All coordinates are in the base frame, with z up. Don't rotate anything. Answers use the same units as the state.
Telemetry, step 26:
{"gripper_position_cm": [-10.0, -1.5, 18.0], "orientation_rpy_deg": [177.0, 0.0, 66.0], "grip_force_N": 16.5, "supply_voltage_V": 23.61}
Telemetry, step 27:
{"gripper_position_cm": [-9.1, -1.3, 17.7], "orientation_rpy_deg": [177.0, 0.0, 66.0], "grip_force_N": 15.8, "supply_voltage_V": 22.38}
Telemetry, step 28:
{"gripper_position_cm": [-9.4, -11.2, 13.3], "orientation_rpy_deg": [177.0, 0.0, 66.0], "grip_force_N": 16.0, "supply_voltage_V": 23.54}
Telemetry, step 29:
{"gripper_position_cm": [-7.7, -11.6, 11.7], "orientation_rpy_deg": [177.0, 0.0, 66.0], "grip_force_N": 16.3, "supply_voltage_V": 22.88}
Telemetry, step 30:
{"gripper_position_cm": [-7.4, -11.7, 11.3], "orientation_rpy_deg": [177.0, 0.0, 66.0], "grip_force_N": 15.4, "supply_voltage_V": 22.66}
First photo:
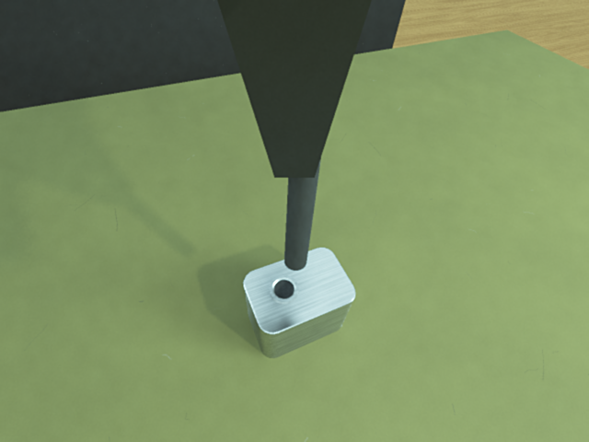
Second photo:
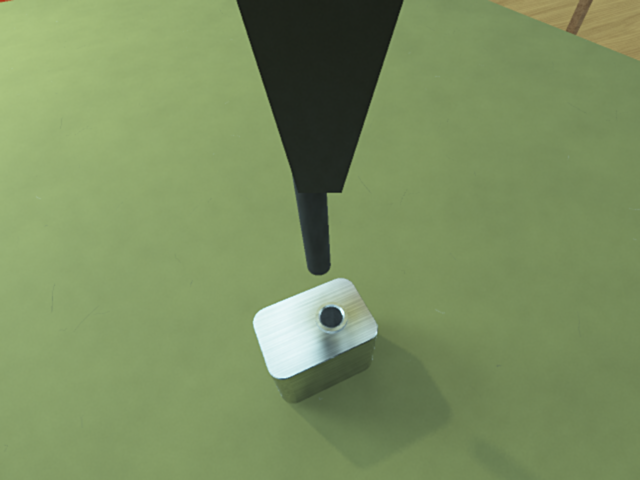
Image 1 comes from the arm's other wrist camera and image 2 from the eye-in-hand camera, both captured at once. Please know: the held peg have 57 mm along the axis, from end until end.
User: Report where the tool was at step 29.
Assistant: [-7.7, -11.6, 11.7]
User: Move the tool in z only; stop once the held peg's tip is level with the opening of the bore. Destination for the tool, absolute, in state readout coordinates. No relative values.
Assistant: [-7.4, -11.7, 8.3]
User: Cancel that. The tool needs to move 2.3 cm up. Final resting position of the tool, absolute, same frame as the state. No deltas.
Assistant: [-7.4, -11.7, 13.6]
